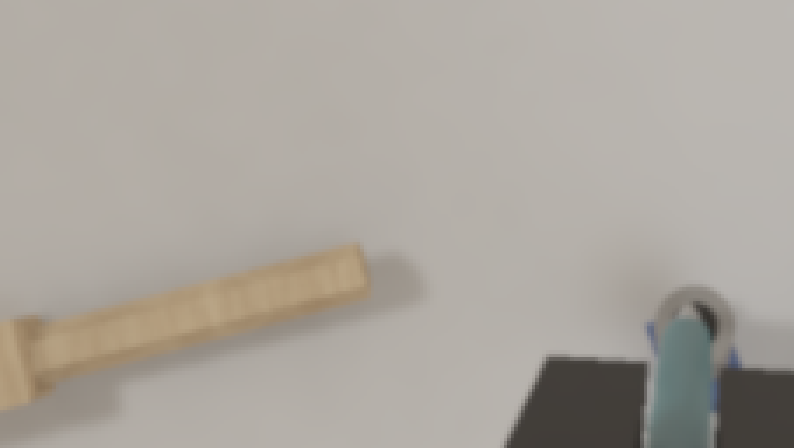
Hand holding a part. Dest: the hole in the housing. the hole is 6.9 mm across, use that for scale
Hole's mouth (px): [694, 326]
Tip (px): [688, 307]
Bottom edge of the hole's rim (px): [694, 350]
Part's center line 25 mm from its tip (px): [686, 338]
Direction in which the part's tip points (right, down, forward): [-0.02, 0.06, 1.00]
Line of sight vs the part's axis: 9°
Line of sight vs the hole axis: 7°

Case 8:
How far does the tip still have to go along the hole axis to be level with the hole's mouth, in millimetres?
Can't tell exactly when looking along the axis: about 0 to 17 mm. A look from the side would settle it.
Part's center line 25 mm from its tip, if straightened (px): [688, 282]
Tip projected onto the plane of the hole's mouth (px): [688, 309]

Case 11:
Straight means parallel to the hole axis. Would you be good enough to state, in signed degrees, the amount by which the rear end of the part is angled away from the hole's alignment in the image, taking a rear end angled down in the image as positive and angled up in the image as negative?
+16°

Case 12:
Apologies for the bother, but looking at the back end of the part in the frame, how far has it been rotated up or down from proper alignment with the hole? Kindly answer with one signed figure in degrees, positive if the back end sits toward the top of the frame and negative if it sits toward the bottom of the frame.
-16°

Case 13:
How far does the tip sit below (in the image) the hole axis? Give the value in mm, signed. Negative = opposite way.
-2

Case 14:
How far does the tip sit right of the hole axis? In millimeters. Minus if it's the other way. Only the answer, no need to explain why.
-1

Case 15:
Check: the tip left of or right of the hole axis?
Left

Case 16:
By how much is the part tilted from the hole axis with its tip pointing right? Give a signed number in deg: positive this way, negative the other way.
1
